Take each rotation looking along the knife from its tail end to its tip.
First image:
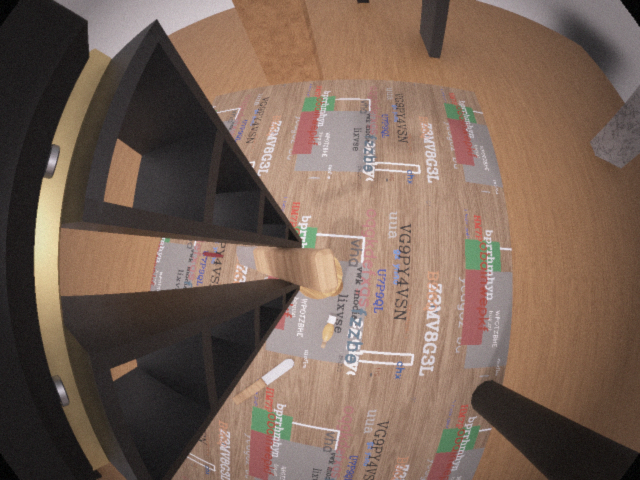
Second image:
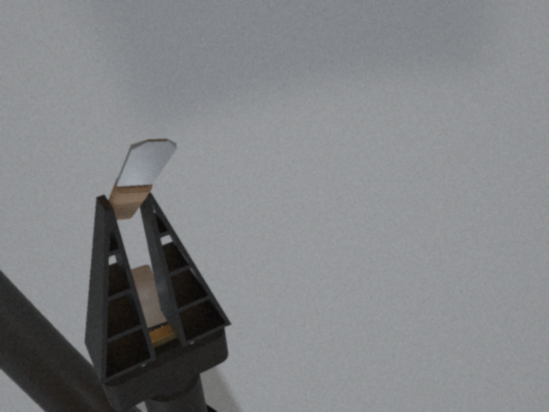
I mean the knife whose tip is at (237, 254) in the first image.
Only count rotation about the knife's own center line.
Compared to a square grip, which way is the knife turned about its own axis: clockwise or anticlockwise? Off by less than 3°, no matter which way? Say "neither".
anticlockwise
